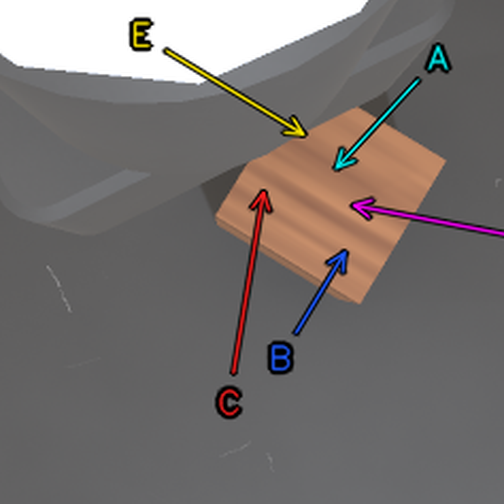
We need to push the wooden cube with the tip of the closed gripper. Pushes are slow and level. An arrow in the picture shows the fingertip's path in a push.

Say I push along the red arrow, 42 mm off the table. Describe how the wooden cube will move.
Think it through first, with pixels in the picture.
The push goes from (233, 373) to (263, 192).
In the picture, it goes mostly up.
The center of mass is at (321, 195). Projected to the push's height, it's at (328, 189).
The push's line passes left of the center of mass.
Pushing up, left of the center of mass, turns it clockwise.
Answer: It slides, and turns clockwise by about 30° (seen from above).
